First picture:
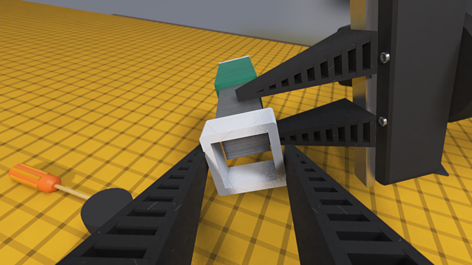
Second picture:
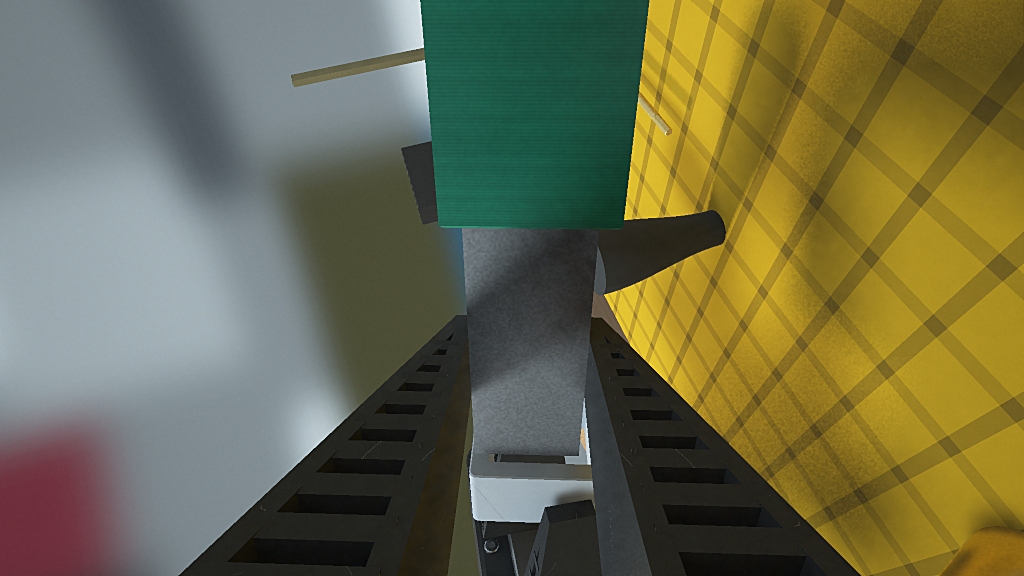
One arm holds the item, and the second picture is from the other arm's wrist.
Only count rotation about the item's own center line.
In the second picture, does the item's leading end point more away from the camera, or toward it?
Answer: Toward
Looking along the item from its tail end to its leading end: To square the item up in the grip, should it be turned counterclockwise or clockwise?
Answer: Clockwise
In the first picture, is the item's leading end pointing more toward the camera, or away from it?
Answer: Away
